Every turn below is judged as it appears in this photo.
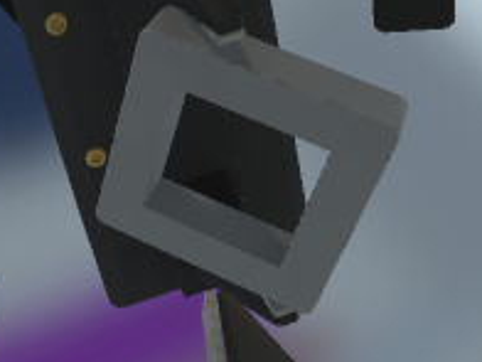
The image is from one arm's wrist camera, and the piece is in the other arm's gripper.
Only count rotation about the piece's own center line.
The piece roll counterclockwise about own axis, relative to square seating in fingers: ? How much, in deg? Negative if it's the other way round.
-27
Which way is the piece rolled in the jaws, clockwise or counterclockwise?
Clockwise
